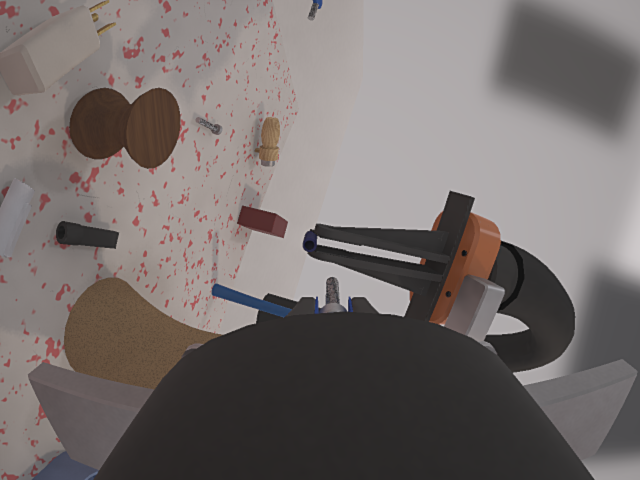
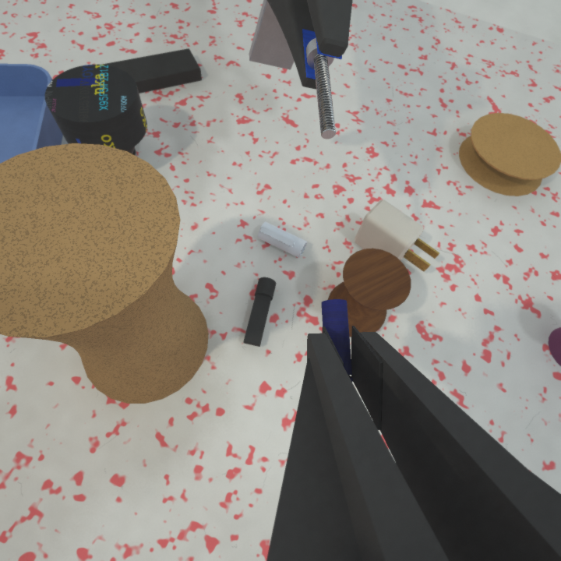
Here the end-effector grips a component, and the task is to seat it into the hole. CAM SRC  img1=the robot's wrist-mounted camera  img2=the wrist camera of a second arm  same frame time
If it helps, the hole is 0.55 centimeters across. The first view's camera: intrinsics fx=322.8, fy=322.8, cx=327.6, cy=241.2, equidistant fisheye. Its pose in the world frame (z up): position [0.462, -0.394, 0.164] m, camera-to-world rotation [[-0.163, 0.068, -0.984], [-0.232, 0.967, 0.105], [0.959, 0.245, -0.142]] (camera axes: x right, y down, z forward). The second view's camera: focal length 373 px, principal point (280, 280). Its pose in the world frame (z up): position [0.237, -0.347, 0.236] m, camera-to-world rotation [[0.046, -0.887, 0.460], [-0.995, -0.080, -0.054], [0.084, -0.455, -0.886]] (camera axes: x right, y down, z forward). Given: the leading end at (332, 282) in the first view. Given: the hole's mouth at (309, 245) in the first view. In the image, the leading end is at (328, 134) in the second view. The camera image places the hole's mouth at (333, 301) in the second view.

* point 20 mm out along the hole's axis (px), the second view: (330, 243)
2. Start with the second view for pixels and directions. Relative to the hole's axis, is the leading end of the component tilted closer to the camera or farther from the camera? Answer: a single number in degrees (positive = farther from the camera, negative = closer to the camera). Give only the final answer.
0
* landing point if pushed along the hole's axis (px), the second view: (339, 293)
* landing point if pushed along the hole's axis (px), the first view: (329, 250)
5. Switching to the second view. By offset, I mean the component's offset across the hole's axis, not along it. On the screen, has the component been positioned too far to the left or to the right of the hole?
It has been positioned too far to the right.
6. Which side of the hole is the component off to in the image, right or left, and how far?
Right, 2 mm
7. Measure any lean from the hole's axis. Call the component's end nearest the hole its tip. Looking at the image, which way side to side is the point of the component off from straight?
Right
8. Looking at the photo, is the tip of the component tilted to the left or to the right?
To the right.
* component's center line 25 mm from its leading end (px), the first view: (333, 308)
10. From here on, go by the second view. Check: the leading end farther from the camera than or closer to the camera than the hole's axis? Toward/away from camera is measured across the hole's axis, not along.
closer
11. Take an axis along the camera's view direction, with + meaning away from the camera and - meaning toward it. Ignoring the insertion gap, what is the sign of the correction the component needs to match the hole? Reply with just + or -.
+
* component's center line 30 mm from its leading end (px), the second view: (320, 61)
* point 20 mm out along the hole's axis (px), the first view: (307, 253)
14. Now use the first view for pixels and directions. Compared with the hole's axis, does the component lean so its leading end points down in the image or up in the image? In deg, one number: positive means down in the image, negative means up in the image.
-1
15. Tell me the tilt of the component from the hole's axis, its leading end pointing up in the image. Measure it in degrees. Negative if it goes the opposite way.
1
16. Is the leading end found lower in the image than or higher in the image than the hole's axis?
lower
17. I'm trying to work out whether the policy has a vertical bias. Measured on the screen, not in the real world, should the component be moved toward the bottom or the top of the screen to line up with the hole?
Top
